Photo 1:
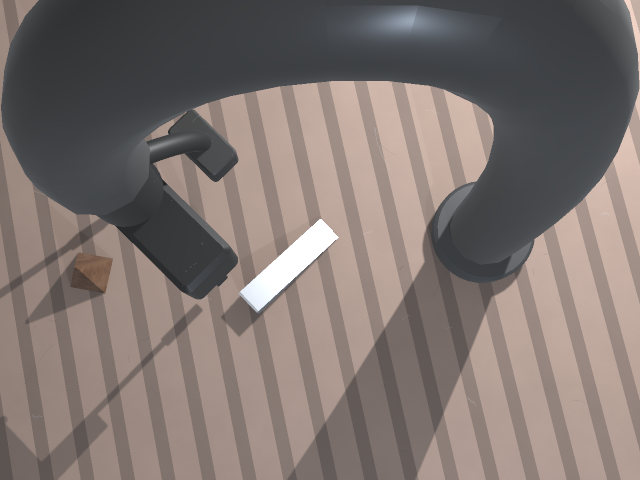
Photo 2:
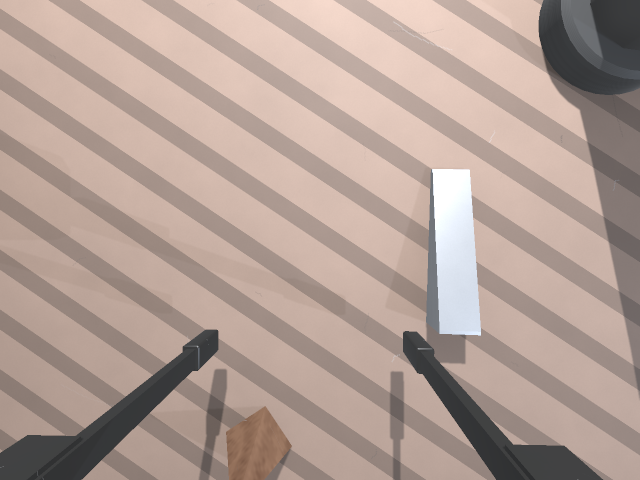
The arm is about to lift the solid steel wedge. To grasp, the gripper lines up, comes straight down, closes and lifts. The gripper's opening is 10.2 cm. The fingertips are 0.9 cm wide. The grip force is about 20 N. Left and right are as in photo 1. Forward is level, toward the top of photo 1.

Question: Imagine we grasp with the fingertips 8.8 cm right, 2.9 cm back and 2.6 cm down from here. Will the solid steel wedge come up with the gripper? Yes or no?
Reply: Yes
